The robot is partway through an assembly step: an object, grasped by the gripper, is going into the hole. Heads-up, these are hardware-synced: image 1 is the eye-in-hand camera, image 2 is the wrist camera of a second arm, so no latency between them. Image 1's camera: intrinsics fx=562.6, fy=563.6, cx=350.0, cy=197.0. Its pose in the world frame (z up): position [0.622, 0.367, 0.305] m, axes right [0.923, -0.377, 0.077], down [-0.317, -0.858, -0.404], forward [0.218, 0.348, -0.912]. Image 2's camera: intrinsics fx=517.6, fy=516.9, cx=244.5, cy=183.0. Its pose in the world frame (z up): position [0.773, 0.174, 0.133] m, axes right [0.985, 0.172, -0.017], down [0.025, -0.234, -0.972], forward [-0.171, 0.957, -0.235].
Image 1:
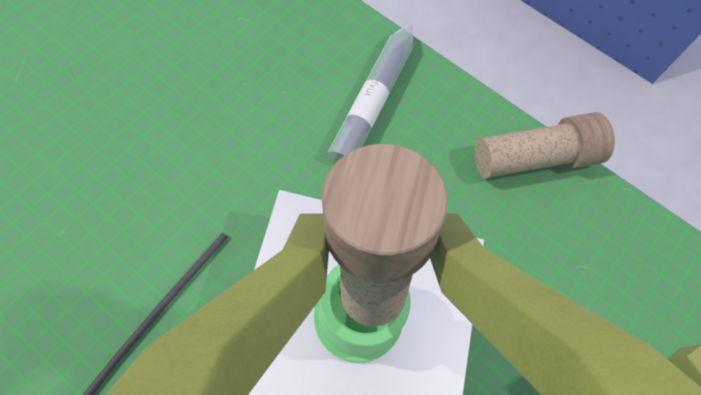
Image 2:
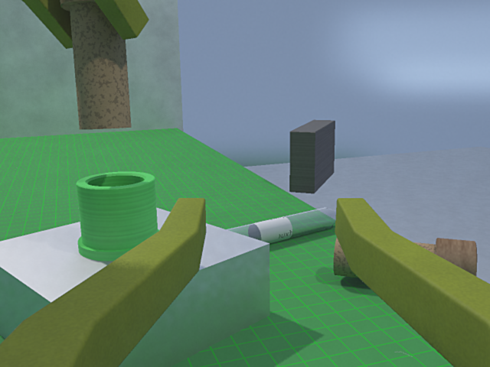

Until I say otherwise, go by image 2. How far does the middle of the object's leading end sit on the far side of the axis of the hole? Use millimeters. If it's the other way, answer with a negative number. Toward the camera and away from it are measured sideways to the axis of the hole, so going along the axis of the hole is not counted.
-3

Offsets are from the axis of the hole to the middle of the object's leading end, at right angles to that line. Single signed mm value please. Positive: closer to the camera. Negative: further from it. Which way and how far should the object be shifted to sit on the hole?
-3

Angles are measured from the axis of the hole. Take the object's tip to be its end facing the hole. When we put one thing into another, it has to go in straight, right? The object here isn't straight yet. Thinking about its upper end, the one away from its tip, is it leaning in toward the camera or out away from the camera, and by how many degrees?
Out away from the camera, 6 degrees.

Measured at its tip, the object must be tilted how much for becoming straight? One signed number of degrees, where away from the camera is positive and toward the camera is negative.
+6°

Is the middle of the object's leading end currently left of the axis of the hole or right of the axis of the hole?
left

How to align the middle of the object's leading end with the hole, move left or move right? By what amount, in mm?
3 mm right

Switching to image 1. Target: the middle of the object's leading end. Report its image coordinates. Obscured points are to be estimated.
[373, 294]

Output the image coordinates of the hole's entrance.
[365, 299]

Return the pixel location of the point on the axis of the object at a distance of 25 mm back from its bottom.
[376, 269]

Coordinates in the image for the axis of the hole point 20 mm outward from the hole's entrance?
[370, 286]

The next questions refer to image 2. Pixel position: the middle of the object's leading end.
[105, 128]

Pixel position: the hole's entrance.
[116, 179]

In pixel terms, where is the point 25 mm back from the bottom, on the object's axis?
[101, 75]

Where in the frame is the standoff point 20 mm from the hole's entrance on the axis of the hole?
[113, 139]

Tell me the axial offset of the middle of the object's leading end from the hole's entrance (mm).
26

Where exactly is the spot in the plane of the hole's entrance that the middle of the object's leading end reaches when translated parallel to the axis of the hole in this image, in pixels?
[109, 181]

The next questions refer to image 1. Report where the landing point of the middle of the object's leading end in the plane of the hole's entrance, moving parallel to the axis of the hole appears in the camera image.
[366, 309]
